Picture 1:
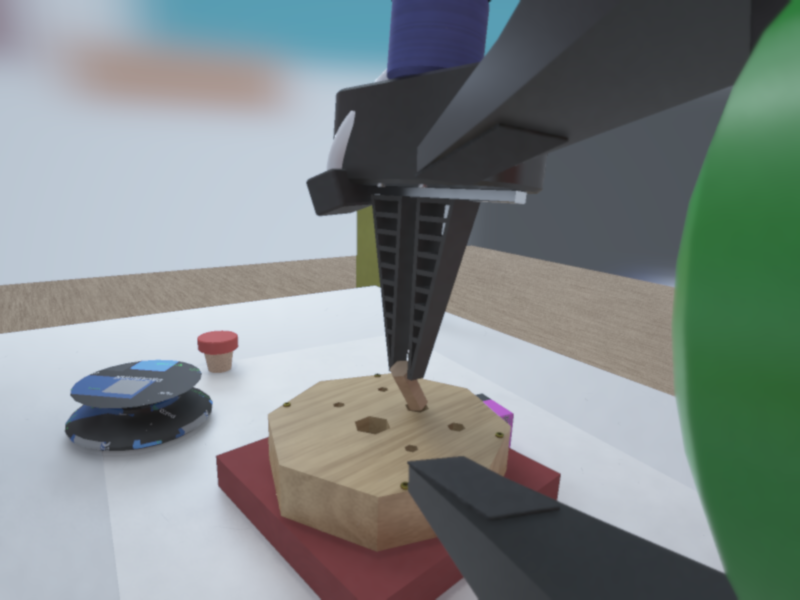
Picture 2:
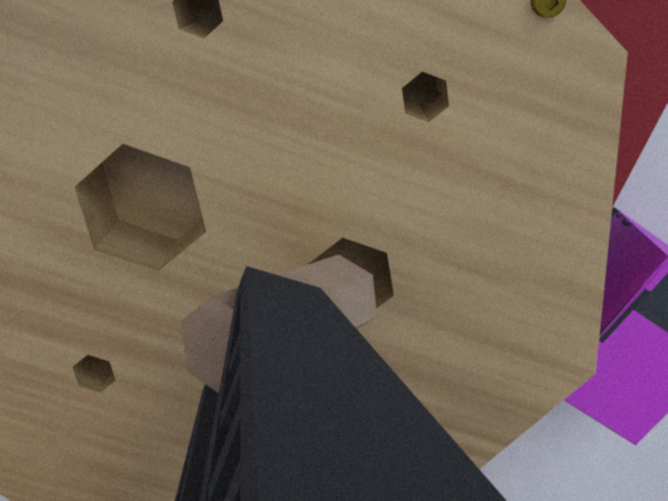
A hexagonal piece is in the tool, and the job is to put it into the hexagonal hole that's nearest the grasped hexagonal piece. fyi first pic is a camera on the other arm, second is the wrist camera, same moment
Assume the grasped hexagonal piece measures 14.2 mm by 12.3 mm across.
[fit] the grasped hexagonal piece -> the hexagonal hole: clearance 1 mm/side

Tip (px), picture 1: [417, 402]
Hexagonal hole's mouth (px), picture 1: [417, 406]
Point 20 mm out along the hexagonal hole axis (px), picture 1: [418, 378]
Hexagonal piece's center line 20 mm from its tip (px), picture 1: [407, 382]
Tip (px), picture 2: [342, 295]
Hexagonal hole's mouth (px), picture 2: [350, 280]
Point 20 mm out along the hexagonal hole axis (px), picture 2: [351, 334]
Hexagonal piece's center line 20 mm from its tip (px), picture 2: [276, 323]
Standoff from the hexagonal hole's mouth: 3.9 mm
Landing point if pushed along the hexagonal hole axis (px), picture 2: [342, 286]
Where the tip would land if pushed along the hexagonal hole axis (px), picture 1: [417, 408]
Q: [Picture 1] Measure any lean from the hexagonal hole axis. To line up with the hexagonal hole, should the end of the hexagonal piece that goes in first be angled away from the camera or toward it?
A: toward
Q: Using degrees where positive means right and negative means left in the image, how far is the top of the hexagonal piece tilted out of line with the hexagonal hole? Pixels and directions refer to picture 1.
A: -21°
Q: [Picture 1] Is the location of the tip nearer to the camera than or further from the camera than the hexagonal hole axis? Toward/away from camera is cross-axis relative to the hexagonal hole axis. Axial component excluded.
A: Nearer
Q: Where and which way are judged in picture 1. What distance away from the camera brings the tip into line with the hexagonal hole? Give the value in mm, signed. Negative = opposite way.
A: 1.6
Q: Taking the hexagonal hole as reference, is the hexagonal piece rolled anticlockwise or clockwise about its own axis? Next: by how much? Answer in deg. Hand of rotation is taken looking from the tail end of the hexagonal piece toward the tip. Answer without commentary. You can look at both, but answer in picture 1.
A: 0 deg
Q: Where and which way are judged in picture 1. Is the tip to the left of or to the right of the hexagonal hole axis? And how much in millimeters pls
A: 0.5 mm right
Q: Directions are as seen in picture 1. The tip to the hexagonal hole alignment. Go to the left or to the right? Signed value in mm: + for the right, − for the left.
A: -0.5
